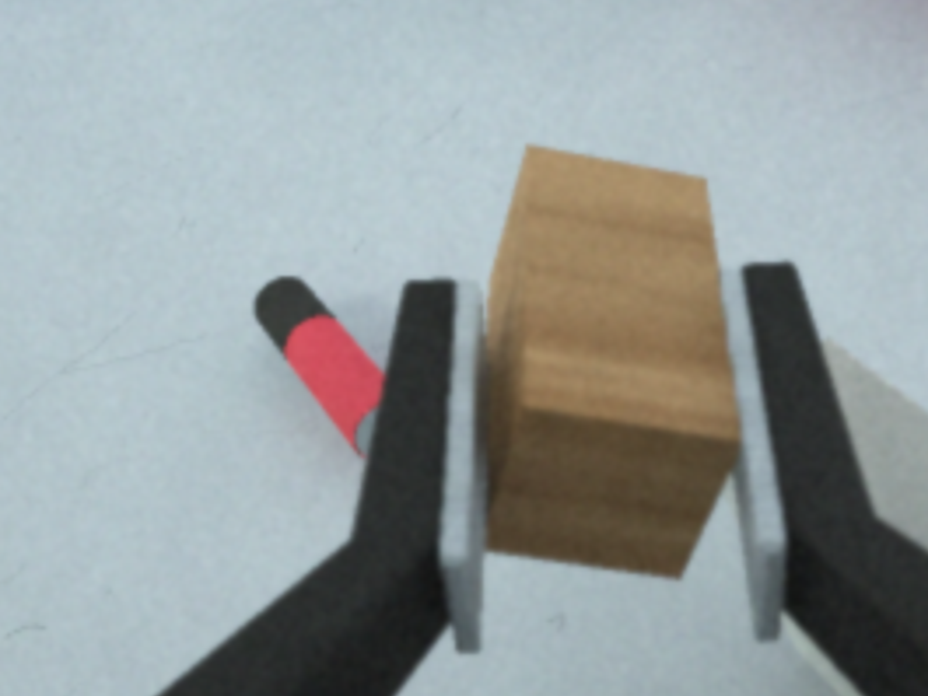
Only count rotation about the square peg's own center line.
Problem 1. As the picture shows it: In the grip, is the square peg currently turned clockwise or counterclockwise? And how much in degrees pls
clockwise, 17°

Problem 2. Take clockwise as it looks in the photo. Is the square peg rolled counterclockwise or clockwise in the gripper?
clockwise
